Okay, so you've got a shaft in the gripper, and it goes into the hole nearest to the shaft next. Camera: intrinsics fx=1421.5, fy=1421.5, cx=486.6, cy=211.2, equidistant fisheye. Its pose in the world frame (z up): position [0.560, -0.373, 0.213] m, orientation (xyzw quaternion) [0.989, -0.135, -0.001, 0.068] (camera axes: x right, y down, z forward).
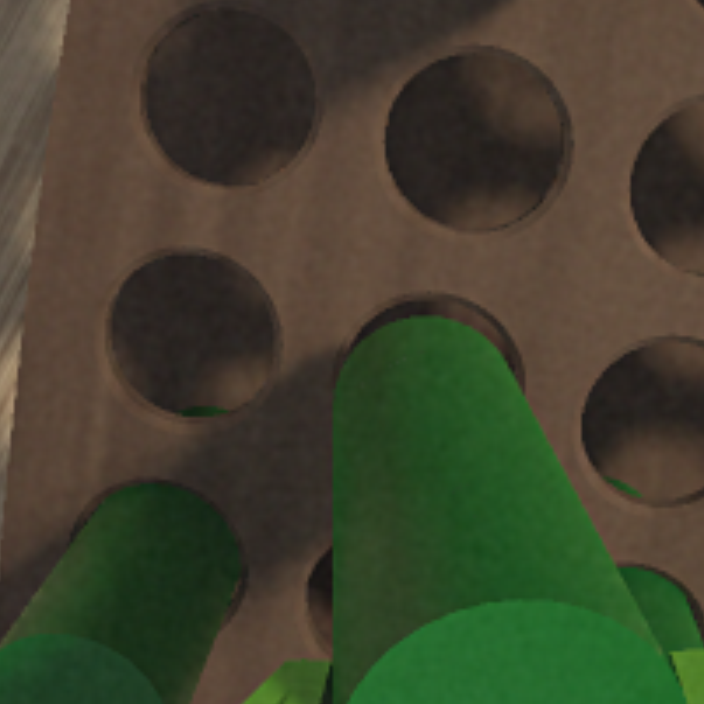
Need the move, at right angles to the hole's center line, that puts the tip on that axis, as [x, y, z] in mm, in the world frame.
[-0.2, -1.0, 0.0]
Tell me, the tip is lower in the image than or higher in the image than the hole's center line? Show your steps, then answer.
Tip at (425, 406), hole at (428, 387)
Gap along the axis ≈ 12.2 mm
Pushed straight in, it lands at (428, 379)
Its miss has a component of 8.0 px toward the top of the picture
Scale that way ≈ 8.11 px/mm
Offset = 8.0 / 8.11 = 1.0 mm
Final answer: Higher
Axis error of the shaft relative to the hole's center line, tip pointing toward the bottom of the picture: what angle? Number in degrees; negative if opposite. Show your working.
Tip at (425, 406)
50 mm back along its center line: (465, 566)
If it were straight, that would be at (408, 579)
The difference has a component of 12.3 px toward the top of the picture
At about 11.93 px/mm, that's 12.3 / 11.93 = 1.0 mm
Its rear end leans asin(1.0 / 50) = 1° that way, so its tip points toward the bottom of the picture
Final answer: 1
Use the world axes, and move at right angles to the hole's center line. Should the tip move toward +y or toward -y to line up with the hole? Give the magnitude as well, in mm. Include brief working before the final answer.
Move to the right ≈ 0.0 mm, along [0.96, -0.27, 0.00]
Move toward the bottom of the picture ≈ 1.0 mm, along [-0.27, -0.96, 0.00]
y: 0.0 × -0.27 + 1.0 × -0.96 = -1.0 mm
Final answer: -y, 1.0 mm
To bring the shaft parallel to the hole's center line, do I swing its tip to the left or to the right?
Right
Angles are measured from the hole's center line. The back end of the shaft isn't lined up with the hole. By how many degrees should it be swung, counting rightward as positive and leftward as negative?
-5°
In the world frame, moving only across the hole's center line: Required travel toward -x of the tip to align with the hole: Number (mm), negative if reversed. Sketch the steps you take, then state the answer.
Move to the right ≈ 0.0 mm, along [0.96, -0.27, 0.00]
Move toward the bottom of the picture ≈ 1.0 mm, along [-0.27, -0.96, 0.00]
x: 0.0 × 0.96 + 1.0 × -0.27 = -0.3 mm
Final answer: 0.3
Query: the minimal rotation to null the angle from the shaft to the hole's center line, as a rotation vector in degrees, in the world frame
[0, -5, 0]
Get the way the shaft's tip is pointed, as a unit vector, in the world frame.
[-0.09, 0.00, -1.00]
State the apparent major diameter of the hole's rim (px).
177 px
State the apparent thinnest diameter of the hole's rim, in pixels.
170 px
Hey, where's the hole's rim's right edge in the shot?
(517, 386)
